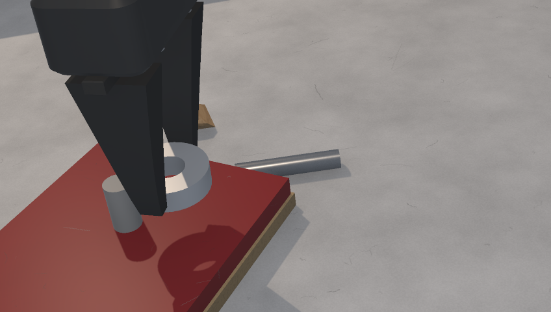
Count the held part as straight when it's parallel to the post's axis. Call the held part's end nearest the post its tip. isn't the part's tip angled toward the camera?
no
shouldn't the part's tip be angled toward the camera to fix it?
yes
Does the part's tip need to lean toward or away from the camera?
It needs to lean toward the camera.
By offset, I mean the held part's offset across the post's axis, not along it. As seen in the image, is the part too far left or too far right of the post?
Too far right
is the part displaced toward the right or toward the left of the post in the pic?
toward the right
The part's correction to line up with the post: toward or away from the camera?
Away
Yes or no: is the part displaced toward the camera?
Yes
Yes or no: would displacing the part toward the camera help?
No
